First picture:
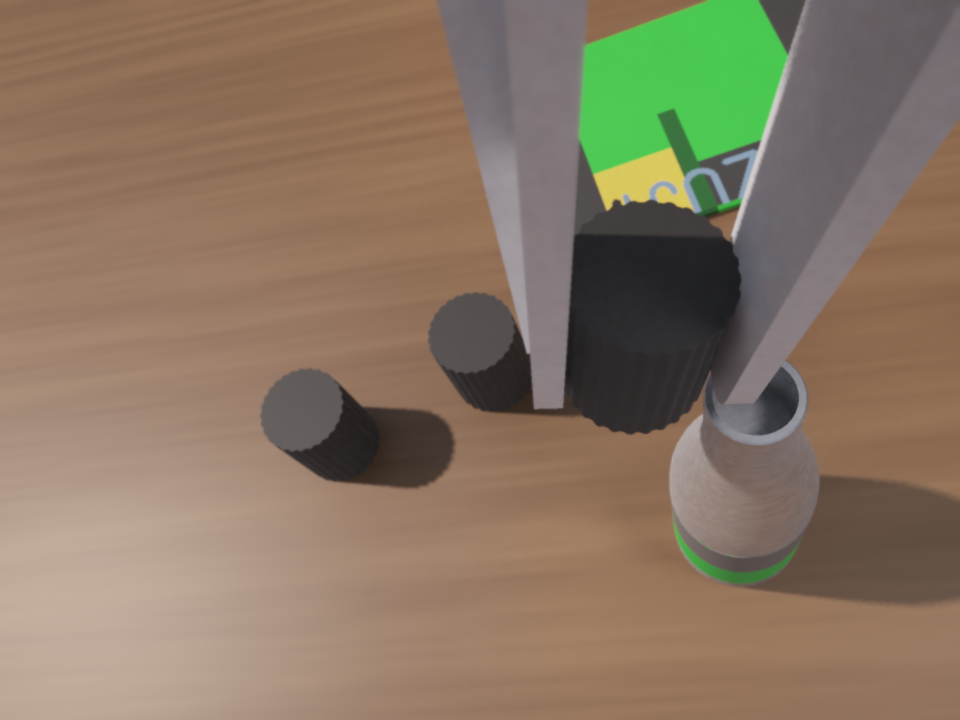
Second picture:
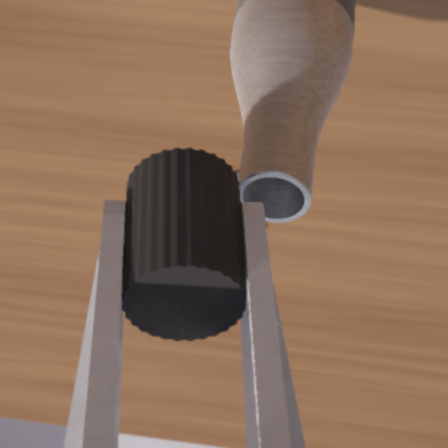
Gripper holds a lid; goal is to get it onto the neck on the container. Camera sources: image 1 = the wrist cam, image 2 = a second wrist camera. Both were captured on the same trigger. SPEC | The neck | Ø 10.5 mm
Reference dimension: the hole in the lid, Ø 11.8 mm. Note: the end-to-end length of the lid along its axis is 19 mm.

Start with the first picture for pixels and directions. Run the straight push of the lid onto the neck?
Not yet. Tilt the lid's back end 9° left, pivoting on its leading end. Move the lid 1.26 cm right and 0.24 cm to the near side. Then guide it straight on.
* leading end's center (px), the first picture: [631, 366]
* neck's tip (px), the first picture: [755, 396]
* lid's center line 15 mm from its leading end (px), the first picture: [645, 298]
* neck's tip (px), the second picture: [273, 198]
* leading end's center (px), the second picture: [183, 187]
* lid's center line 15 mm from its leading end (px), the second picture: [183, 275]
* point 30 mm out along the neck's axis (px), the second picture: [251, 388]
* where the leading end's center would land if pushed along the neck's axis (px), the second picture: [186, 170]
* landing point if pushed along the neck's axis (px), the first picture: [633, 377]
